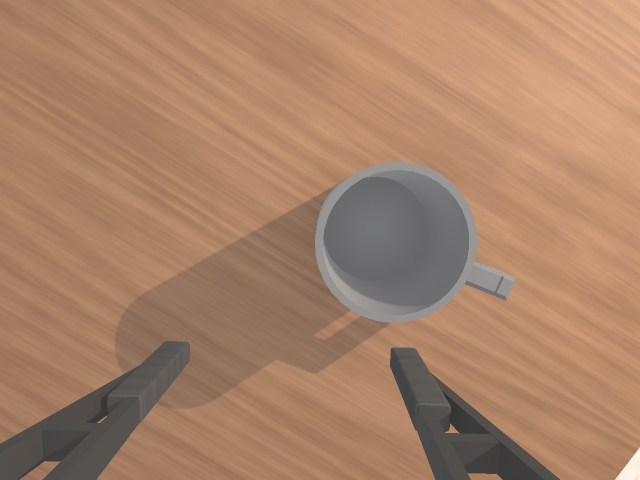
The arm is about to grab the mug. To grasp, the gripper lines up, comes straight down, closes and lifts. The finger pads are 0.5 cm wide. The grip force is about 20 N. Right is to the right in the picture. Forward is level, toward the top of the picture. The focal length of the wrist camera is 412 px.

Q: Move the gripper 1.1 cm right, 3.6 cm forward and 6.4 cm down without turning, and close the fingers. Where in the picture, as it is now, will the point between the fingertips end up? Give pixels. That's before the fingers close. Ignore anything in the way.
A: (321, 237)

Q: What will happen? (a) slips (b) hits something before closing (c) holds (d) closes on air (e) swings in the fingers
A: c

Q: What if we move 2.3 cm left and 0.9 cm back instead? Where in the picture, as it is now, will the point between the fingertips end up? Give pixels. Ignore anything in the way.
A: (226, 377)

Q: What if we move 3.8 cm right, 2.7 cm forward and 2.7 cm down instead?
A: (384, 268)

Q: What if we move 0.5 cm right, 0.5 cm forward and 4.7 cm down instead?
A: (308, 305)

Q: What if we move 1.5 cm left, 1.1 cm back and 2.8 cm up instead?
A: (232, 428)

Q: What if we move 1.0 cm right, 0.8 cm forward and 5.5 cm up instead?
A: (313, 415)

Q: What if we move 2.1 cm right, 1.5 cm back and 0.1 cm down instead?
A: (347, 394)

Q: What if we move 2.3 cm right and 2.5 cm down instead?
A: (348, 331)
